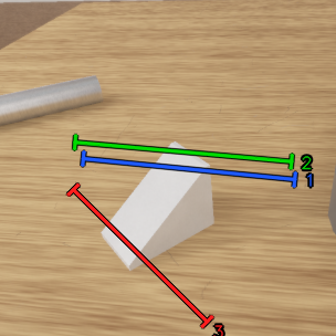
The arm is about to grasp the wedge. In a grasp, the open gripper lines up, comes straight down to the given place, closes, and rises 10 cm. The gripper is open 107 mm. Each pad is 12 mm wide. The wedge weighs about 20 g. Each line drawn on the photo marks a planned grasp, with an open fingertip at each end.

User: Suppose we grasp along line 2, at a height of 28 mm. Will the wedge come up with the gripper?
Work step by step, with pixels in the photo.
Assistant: Open fingertips: (75, 142) and (291, 161)
Way in: clear.
The fingers overlap it by 5 mm from their tips.
They only catch its edge, so the first finger pushes it aside.
Answer: No.
